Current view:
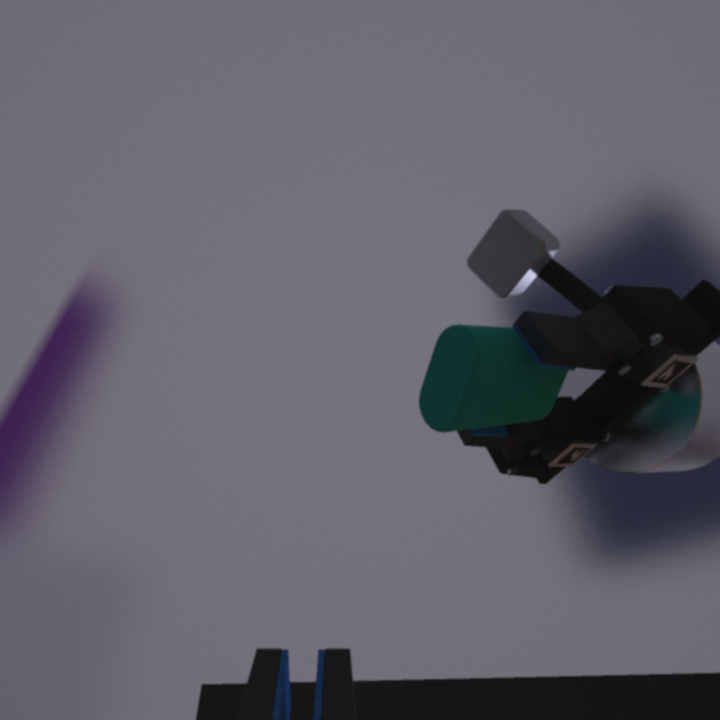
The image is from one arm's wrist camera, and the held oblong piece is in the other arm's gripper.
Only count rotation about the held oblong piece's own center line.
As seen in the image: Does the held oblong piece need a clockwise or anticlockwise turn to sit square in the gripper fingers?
Clockwise
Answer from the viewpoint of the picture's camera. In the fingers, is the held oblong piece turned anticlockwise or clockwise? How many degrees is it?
Anticlockwise, 22°
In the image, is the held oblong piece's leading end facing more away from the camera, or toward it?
Toward
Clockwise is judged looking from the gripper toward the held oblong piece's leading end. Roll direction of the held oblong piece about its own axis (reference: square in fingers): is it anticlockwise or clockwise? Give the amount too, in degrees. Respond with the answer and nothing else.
Clockwise, 22°
